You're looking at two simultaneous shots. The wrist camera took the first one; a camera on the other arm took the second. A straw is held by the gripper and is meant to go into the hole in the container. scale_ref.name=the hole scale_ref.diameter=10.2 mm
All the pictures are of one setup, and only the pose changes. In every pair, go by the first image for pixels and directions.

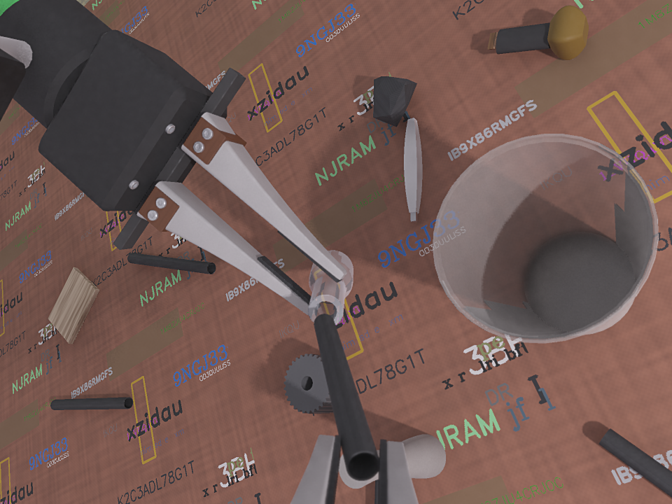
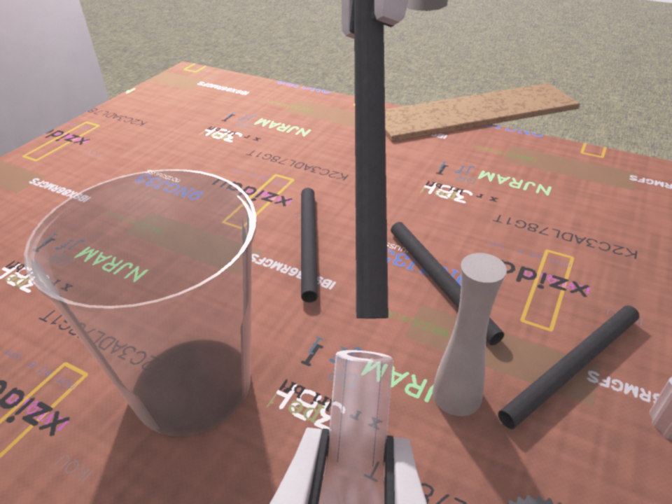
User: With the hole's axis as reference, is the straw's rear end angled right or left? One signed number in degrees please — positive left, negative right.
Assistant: -9.5

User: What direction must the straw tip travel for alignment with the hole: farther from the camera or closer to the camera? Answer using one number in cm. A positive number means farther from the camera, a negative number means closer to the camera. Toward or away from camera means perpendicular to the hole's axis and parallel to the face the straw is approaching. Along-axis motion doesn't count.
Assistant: -0.1

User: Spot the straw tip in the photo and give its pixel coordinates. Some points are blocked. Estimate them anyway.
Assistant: (324, 323)

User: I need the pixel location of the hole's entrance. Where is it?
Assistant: (325, 311)

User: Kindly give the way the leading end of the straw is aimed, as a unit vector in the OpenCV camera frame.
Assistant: [-0.12, -0.25, 0.96]

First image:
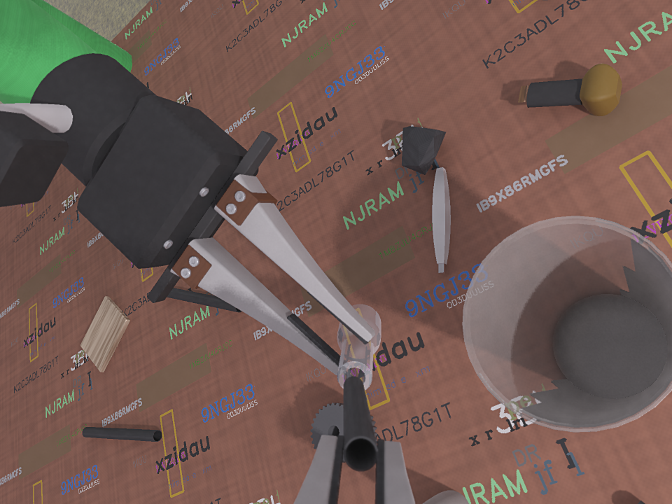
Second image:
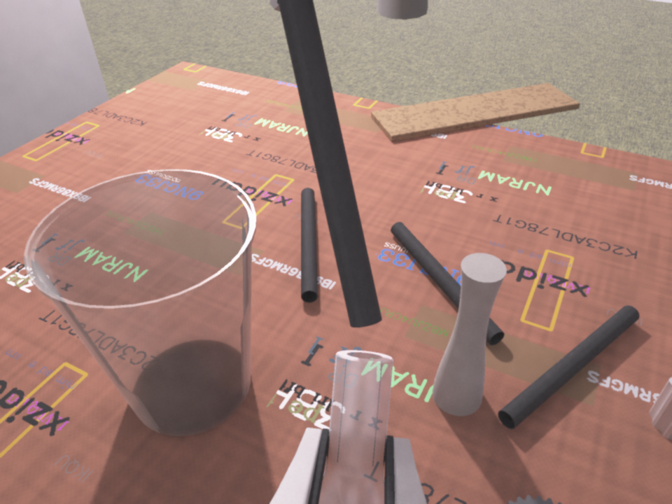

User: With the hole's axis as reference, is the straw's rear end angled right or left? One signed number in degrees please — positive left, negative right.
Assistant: -2.2

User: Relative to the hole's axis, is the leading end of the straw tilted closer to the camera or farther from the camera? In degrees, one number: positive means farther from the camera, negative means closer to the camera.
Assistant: +18.7

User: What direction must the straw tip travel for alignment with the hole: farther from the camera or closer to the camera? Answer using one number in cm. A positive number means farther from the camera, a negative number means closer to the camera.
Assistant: 0.0

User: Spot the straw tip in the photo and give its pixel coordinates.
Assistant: (353, 386)

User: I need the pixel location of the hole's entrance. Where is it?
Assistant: (354, 377)

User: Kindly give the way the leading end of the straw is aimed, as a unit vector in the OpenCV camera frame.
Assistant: [0.01, 0.07, 1.00]

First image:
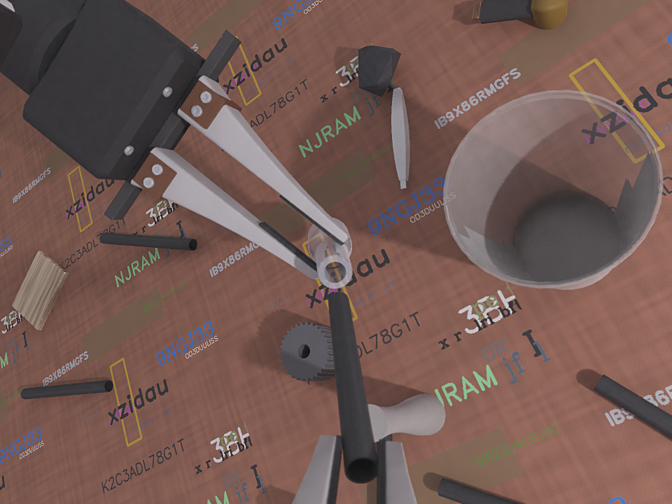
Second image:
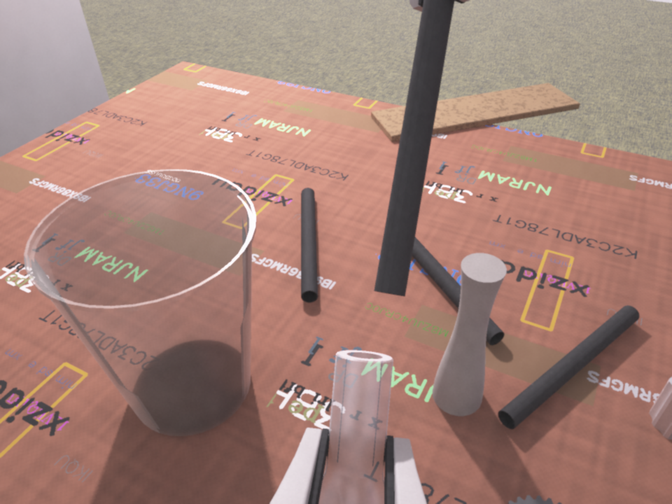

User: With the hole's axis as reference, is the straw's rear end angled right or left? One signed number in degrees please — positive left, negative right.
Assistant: +1.1

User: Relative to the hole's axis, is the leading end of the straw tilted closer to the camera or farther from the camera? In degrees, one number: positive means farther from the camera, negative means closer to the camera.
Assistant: -5.8

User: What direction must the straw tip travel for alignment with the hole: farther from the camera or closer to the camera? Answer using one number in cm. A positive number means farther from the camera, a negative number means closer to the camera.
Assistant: -0.7

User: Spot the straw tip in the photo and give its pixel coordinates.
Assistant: (338, 301)

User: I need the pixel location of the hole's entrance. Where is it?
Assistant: (335, 272)

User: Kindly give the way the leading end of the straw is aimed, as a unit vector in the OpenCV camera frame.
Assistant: [-0.06, -0.37, 0.93]

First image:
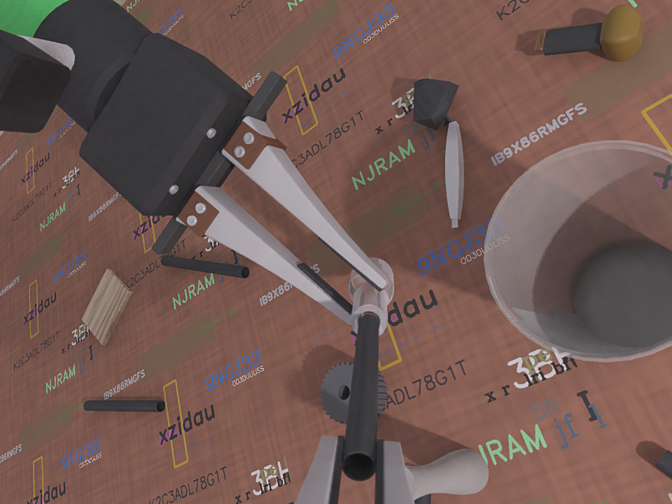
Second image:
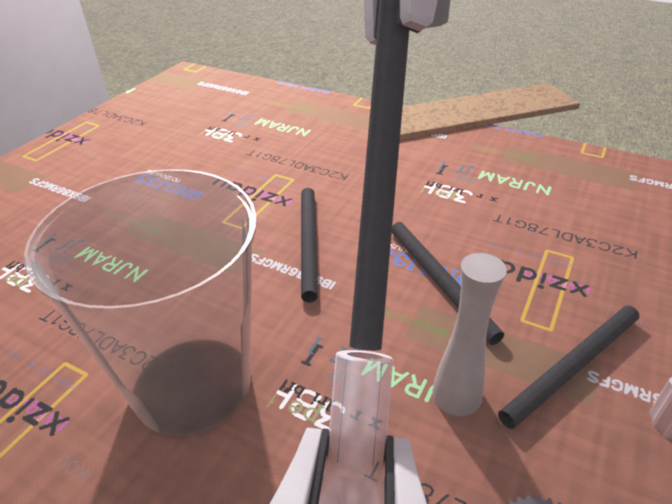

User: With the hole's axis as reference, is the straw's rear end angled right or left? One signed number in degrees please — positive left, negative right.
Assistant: 0.0

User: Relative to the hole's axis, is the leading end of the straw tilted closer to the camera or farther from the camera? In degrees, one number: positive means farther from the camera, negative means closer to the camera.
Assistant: 0.0

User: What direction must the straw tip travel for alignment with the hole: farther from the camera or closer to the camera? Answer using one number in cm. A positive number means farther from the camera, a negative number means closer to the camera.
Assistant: 0.0

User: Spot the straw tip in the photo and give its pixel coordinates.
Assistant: (368, 324)

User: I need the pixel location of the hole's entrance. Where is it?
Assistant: (368, 322)

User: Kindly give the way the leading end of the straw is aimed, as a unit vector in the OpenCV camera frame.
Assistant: [0.08, -0.25, 0.96]
